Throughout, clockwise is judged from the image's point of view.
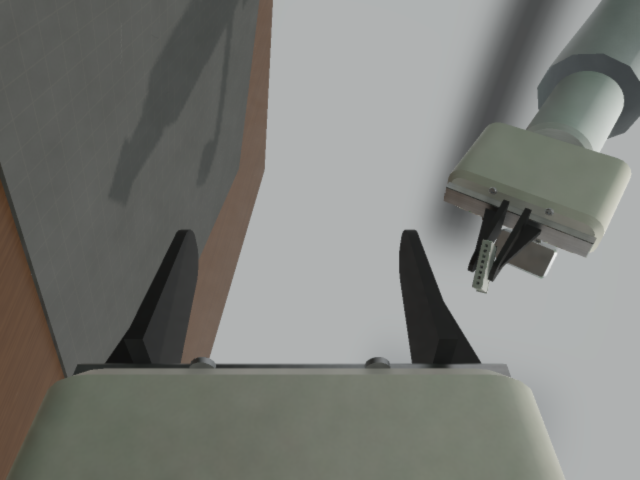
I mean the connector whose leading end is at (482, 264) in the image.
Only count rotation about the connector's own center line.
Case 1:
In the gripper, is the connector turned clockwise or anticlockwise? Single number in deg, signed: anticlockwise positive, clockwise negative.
13
